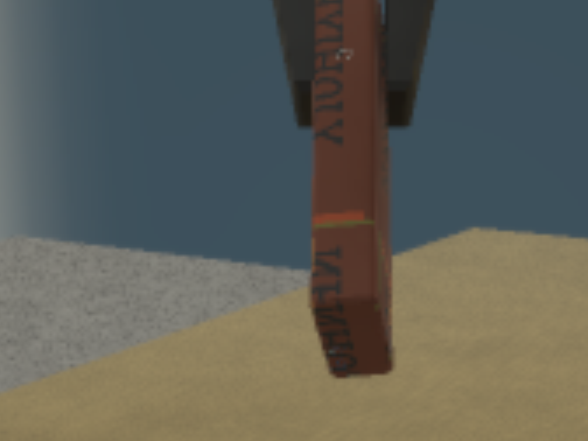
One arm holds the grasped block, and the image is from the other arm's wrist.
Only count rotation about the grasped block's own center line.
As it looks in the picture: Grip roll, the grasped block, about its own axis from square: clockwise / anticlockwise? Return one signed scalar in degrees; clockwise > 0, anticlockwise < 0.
-7
